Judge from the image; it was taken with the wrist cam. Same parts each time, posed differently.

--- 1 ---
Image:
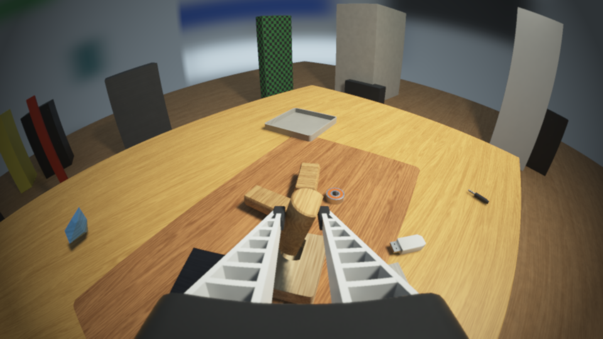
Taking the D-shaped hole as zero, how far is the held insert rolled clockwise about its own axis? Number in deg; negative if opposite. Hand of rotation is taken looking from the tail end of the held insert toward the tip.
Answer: 2.1
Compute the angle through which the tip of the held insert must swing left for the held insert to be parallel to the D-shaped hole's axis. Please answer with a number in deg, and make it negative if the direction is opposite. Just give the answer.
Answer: -16.6
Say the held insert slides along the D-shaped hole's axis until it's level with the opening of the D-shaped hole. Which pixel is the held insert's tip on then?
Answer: (291, 250)
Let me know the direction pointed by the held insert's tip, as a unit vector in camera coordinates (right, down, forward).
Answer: [-0.28, 0.75, 0.60]

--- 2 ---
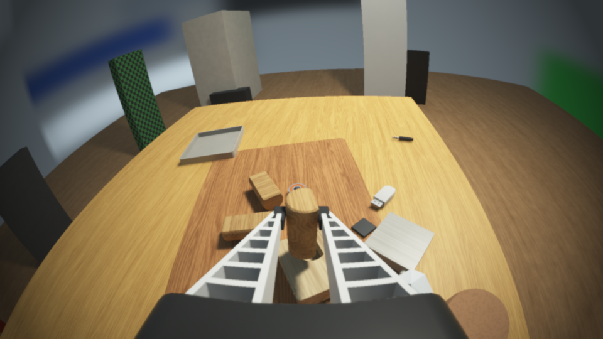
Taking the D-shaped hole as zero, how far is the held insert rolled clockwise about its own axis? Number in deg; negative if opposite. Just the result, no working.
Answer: 11.4
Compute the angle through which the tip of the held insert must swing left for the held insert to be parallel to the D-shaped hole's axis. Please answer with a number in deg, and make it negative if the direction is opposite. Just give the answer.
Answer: -6.2
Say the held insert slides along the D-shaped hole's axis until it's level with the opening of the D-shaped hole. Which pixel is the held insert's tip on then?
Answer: (305, 254)
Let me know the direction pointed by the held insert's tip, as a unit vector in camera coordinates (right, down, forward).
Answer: [0.00, 0.84, 0.54]

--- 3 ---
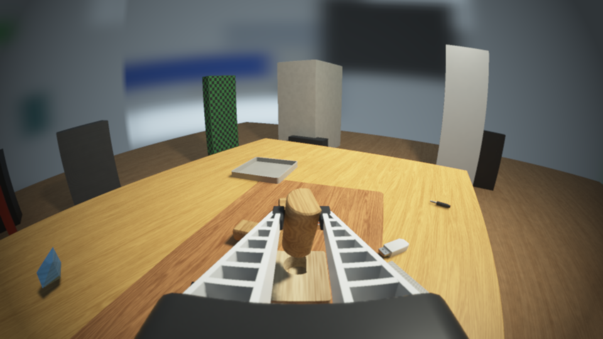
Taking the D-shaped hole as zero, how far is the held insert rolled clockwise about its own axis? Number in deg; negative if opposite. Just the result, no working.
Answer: -20.1
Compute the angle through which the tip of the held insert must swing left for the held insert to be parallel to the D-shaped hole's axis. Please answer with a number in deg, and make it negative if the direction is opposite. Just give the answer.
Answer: -6.2
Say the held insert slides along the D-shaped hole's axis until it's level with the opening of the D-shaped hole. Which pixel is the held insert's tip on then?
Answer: (297, 267)
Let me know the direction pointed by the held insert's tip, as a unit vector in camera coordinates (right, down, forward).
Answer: [-0.11, 0.80, 0.59]

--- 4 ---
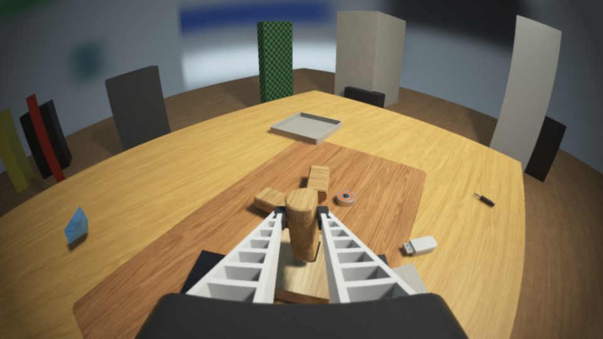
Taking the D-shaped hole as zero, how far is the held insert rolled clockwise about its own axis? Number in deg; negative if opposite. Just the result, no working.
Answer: -0.7
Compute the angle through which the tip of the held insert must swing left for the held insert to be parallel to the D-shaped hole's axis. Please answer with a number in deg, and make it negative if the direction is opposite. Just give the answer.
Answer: 4.0
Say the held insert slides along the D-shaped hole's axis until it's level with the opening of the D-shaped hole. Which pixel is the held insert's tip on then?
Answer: (307, 254)
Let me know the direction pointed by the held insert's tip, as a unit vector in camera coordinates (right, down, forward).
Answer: [0.07, 0.88, 0.48]

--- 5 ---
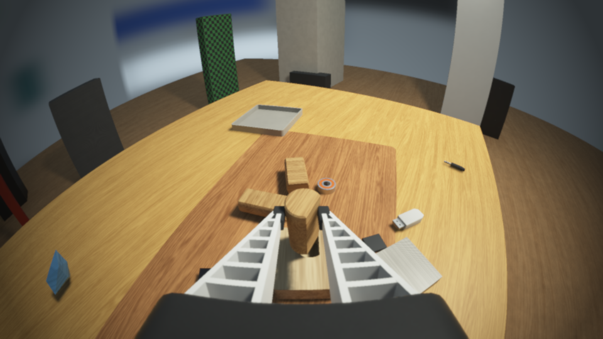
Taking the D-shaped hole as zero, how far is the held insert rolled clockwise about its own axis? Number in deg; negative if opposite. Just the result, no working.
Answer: 28.3
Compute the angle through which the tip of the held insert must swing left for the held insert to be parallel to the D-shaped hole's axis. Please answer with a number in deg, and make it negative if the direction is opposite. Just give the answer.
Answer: 0.6
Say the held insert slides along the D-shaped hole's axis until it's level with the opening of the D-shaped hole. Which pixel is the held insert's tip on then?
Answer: (305, 244)
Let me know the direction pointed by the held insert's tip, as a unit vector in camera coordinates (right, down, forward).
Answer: [0.03, 0.74, 0.67]

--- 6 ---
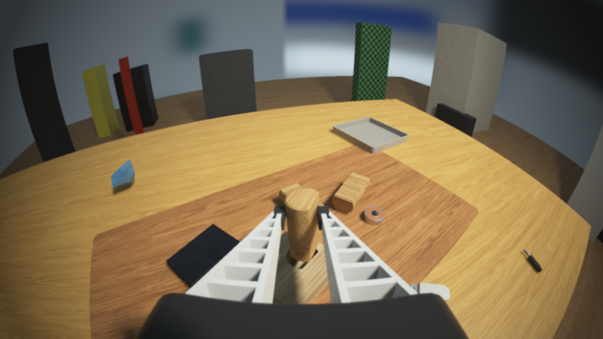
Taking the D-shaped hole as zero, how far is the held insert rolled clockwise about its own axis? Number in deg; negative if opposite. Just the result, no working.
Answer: -17.0
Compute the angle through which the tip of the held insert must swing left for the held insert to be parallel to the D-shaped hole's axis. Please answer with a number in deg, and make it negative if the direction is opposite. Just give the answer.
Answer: 2.3
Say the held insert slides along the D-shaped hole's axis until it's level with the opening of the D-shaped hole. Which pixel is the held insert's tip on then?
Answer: (305, 252)
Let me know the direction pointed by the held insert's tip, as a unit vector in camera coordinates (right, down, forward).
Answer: [0.04, 0.88, 0.47]

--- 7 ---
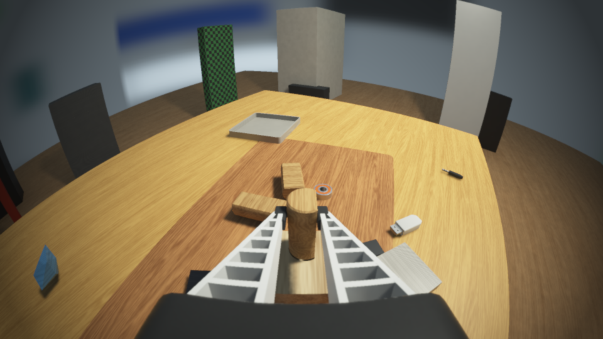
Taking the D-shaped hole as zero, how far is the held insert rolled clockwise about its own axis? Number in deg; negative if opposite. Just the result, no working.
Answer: 0.0
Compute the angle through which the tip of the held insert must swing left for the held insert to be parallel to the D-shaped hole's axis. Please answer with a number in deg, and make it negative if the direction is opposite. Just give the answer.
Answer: 0.0
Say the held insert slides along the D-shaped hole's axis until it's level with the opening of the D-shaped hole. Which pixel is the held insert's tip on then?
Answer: (304, 248)
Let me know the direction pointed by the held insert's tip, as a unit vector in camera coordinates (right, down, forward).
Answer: [0.00, 0.84, 0.54]

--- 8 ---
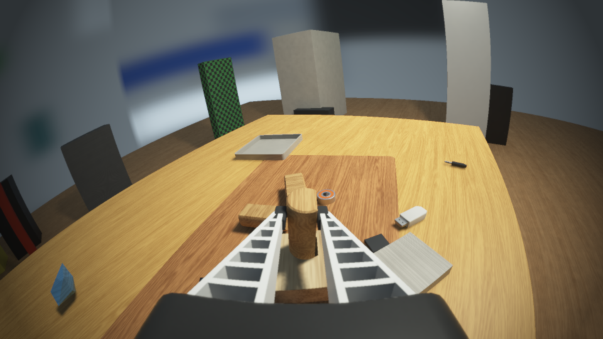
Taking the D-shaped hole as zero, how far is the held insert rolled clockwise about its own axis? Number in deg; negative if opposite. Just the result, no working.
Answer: 0.5
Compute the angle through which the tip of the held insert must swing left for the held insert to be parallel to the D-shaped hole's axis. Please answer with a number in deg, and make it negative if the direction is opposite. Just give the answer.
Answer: -7.0
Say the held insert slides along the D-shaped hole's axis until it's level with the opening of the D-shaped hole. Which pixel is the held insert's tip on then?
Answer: (305, 249)
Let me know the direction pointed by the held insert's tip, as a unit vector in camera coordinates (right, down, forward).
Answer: [0.00, 0.84, 0.54]
